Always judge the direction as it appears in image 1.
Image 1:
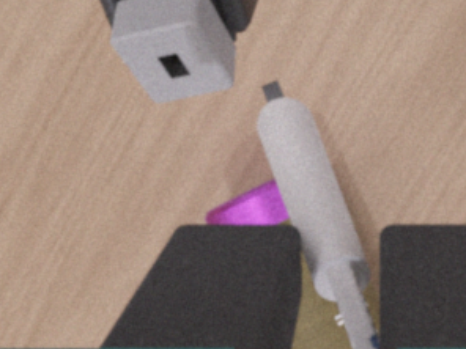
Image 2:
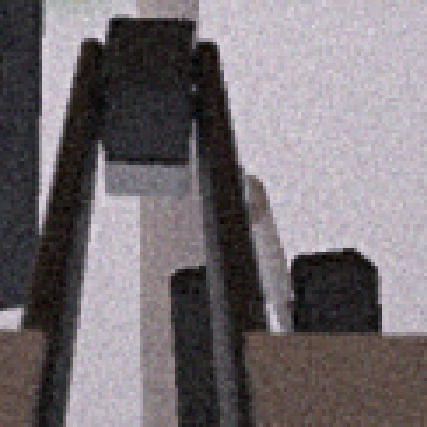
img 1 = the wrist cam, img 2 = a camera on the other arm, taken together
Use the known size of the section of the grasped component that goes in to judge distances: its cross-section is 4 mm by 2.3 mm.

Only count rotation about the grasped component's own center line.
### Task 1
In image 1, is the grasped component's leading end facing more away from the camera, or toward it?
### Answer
away
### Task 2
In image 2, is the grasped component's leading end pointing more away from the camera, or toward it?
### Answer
toward
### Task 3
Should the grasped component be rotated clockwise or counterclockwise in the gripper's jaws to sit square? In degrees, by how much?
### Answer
clockwise, 11°
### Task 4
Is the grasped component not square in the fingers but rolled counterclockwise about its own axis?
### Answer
yes
